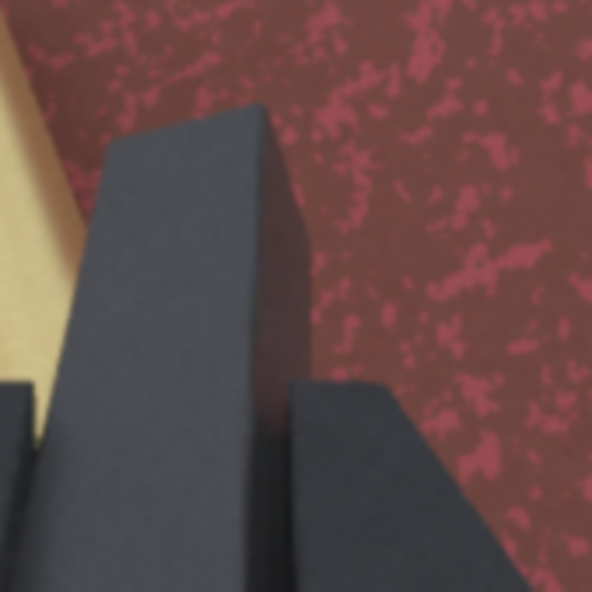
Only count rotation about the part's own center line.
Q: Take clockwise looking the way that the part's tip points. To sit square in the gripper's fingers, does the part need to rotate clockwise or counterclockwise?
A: Clockwise
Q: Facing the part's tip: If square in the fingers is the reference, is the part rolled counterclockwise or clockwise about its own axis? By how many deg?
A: Clockwise, 16.9°
